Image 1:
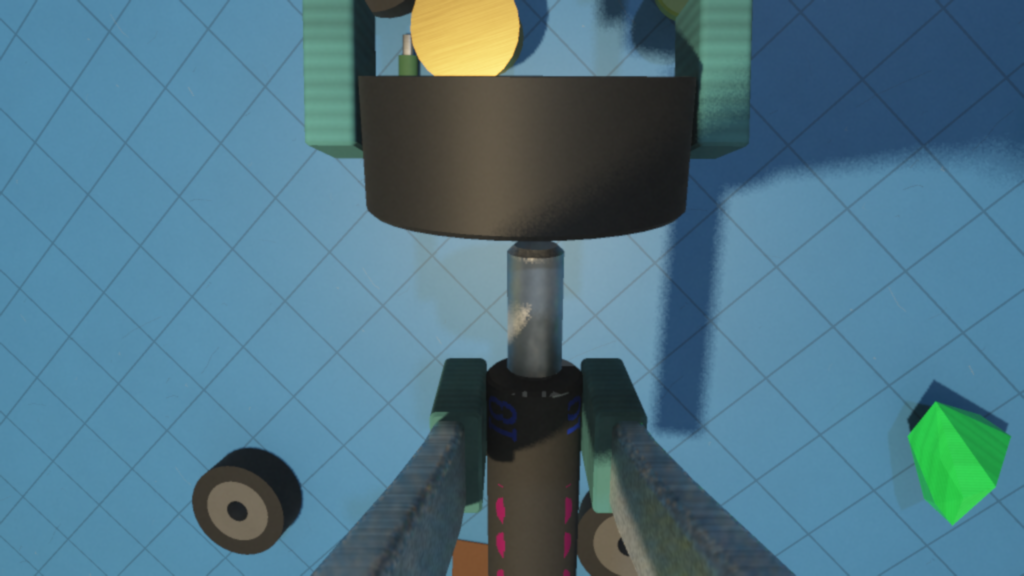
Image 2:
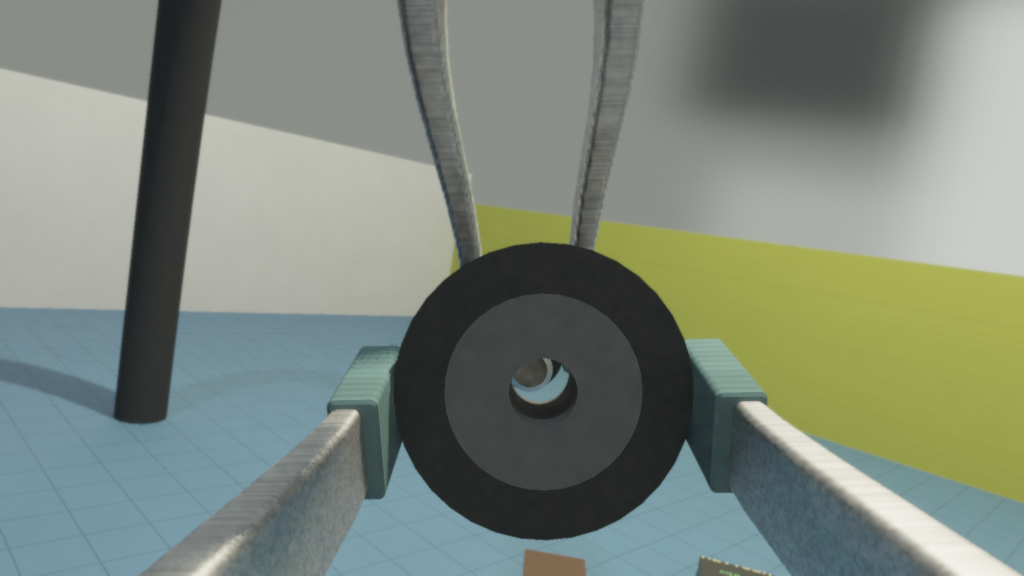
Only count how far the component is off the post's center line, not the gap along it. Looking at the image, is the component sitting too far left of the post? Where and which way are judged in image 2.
No
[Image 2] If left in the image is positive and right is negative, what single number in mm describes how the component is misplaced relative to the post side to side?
-1.7 mm
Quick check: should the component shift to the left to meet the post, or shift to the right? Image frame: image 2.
It should shift to the left.
